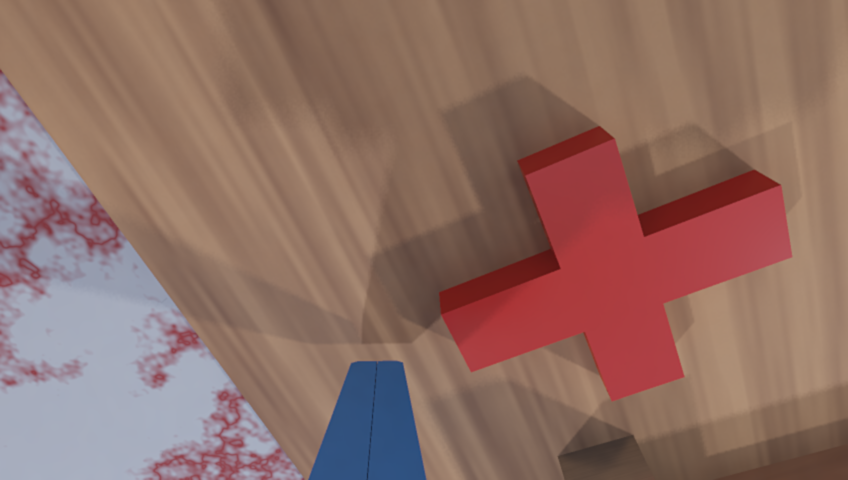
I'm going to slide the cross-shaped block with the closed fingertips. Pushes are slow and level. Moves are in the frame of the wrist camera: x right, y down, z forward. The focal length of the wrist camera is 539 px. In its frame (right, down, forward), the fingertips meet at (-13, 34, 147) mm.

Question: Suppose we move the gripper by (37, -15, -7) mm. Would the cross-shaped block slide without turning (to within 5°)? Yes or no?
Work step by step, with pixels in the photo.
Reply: The push goes from (377, 366) to (516, 314).
In the photo, it goes mostly right.
The center of mass is at (606, 275).
The push's line passes through the center of mass.
Pushing right, through the center of mass, slides it with almost no turn.
Answer: Yes
